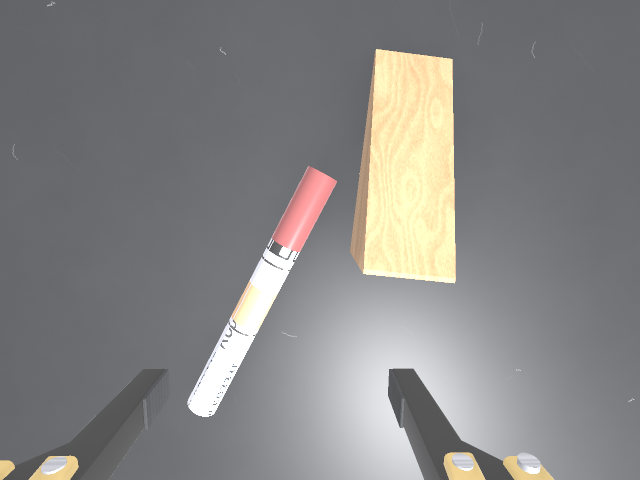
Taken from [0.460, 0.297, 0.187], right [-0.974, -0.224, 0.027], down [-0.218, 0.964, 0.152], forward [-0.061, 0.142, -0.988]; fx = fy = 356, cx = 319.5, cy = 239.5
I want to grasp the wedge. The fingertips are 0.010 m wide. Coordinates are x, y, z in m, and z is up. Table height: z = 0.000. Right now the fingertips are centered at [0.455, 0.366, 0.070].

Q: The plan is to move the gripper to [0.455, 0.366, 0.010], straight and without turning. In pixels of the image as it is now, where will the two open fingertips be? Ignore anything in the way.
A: [215, 318] and [363, 319]

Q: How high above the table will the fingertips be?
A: 0.010 m

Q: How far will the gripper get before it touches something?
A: All the way

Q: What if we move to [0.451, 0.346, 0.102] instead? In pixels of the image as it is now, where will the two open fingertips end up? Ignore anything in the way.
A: [149, 379] and [448, 379]

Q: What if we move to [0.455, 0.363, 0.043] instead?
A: [195, 341] and [376, 341]

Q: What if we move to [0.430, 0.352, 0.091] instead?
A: [236, 393] and [497, 393]

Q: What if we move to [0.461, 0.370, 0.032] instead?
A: [188, 340] and [356, 341]

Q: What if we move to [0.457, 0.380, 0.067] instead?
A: [163, 410] and [372, 409]

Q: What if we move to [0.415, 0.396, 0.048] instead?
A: [270, 434] and [447, 433]
